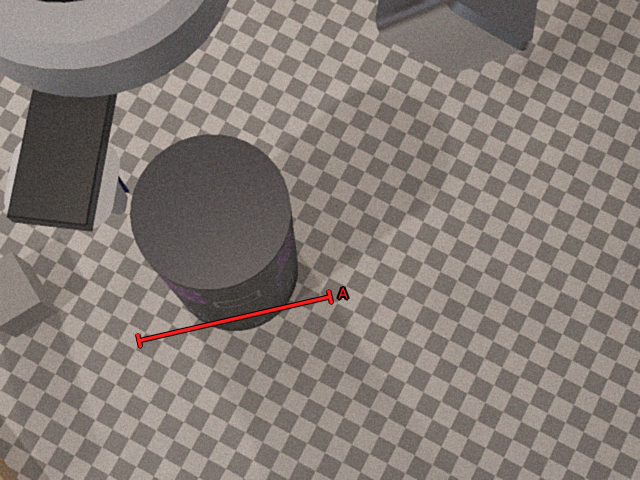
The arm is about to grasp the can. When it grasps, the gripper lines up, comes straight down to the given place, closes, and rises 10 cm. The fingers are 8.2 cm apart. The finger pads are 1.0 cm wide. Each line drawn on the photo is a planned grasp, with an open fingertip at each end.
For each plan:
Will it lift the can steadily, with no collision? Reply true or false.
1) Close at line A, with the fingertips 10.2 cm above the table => false
